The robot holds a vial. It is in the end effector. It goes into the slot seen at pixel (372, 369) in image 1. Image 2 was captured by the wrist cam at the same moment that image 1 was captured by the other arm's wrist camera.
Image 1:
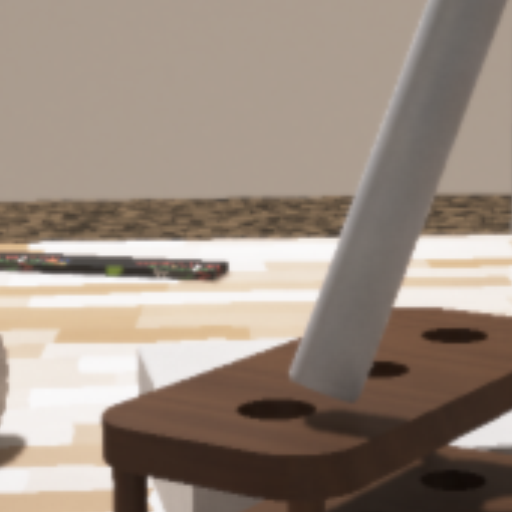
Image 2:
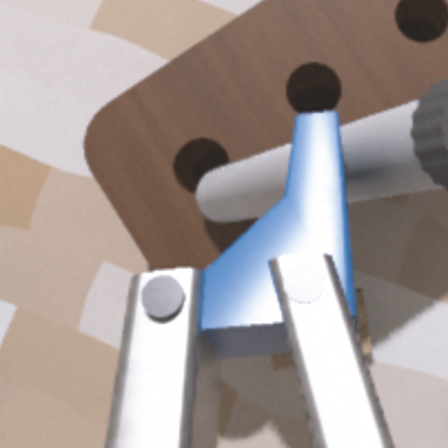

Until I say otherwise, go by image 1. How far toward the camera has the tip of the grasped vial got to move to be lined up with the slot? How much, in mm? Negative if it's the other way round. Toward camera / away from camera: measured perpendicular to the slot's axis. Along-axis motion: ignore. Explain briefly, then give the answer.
Leading end at [322, 391], slot at [372, 369]
Gap along the axis ≈ 3.6 mm
Pushed straight in, it lands at [322, 416]
Its miss has a component of 46.3 px toward the camera
Scale that way ≈ 1.73 px/mm
Offset = 46.3 / 1.73 = 26.8 mm
Answer: -26.8
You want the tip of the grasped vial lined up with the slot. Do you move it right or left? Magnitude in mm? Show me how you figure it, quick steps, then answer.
Leading end at [322, 391], slot at [372, 369]
Gap along the axis ≈ 3.6 mm
Pushed straight in, it lands at [322, 416]
Its miss has a component of 50.4 px left
Scale that way ≈ 6.75 px/mm
Offset = 50.4 / 6.75 = 7.5 mm
Answer: right, 7.5 mm
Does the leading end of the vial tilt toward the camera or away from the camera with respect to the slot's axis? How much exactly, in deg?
toward, 12°
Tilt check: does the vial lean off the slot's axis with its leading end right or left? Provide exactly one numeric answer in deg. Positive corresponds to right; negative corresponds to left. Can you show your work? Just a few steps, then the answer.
Leading end at [322, 391]
50 mm back along its center line: [446, 57]
If it were straight, that would be at [320, 32]
The difference has a component of 127.6 px right
At about 7.26 px/mm, that's 127.6 / 7.26 = 17.6 mm
Its top leans asin(17.6 / 50) = 21° that way, so its leading end points left
Answer: -21
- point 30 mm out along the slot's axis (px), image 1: [372, 178]
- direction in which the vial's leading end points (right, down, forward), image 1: [-0.35, 0.94, 0.00]
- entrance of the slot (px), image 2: [313, 89]
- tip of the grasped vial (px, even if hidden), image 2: [221, 195]
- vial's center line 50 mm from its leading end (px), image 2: [312, 172]
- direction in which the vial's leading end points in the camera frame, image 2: [-0.39, 0.22, 0.89]
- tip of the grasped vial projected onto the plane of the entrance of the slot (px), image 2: [223, 196]
